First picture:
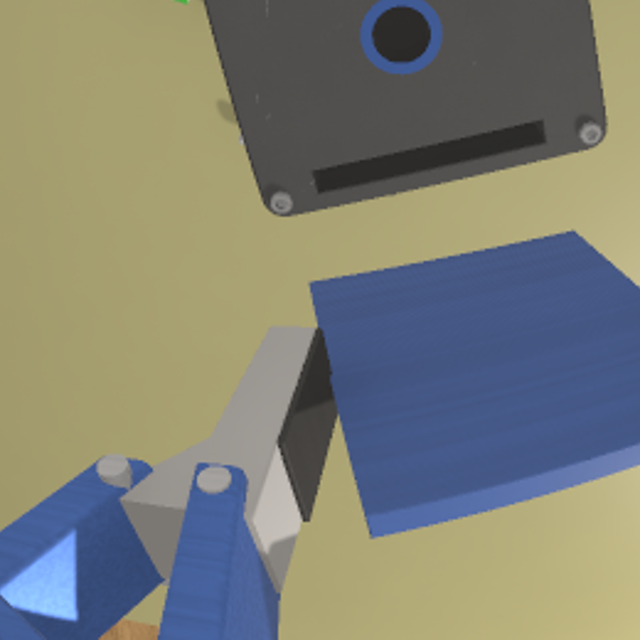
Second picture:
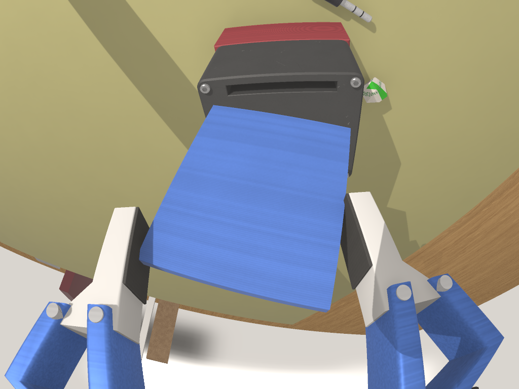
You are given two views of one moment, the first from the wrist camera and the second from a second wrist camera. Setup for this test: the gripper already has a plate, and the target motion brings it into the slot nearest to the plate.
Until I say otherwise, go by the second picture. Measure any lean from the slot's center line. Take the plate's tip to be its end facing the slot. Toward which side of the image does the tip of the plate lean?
Right

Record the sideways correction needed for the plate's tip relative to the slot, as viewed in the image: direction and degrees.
Left, 9°

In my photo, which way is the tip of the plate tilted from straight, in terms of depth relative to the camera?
Toward the camera

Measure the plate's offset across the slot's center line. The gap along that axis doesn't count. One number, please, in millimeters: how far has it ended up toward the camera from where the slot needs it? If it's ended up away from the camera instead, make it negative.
+8.3 mm

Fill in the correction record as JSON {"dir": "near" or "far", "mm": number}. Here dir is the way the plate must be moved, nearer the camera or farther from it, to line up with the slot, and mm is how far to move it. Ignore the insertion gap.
{"dir": "far", "mm": 8.3}

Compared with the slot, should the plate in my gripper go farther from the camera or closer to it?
It should go farther from the camera.

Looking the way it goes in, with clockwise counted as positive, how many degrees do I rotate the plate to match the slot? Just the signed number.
-7
